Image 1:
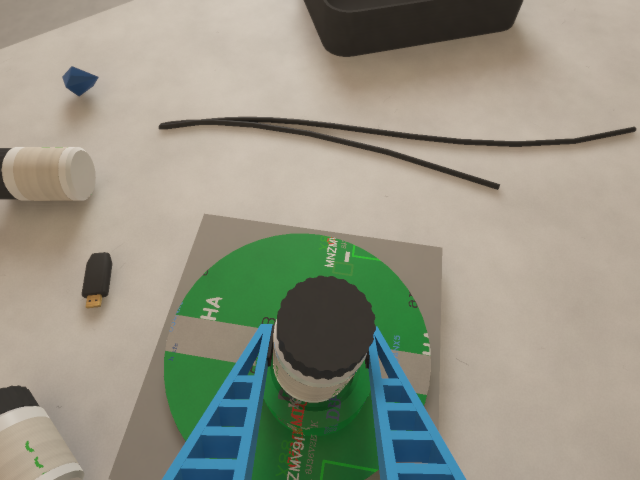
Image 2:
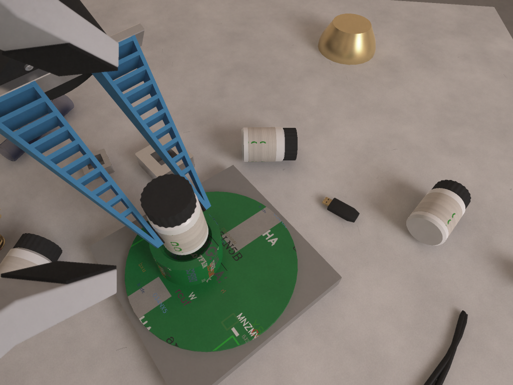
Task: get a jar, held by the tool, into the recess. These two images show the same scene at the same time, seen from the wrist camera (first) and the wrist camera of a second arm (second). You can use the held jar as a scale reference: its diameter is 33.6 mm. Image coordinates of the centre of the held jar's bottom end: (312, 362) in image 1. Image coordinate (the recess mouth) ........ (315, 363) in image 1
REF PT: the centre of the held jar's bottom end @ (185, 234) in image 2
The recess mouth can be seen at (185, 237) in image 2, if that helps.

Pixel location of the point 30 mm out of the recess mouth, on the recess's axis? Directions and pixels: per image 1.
(315, 342)

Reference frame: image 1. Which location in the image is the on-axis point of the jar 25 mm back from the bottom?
(318, 345)

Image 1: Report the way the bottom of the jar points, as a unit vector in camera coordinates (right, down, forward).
[-0.10, 0.49, 0.87]

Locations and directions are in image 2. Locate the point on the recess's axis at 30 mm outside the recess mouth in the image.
(178, 215)

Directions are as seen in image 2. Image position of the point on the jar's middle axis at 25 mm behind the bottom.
(177, 217)

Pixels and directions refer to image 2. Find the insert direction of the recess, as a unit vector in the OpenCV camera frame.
[-0.02, 0.59, 0.81]

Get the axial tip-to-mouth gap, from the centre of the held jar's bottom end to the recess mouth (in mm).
2.7 mm

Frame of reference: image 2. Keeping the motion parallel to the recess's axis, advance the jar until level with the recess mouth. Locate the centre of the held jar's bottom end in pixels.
(186, 236)

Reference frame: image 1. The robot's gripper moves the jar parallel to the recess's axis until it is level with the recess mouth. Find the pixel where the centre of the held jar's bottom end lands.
(312, 363)

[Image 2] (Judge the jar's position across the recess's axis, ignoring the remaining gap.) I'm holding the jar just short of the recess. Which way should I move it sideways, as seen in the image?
Left.

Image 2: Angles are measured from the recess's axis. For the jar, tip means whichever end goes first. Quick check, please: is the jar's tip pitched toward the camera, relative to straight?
No

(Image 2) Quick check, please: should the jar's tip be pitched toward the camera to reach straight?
Yes

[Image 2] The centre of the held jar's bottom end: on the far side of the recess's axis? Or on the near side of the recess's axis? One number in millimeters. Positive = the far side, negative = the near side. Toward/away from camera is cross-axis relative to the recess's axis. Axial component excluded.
0.5

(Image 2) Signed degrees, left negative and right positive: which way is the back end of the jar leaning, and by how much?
-5°

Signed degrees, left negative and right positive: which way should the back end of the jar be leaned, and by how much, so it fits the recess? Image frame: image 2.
+5°

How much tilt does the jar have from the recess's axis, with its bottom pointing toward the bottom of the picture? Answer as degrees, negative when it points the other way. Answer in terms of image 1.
-1
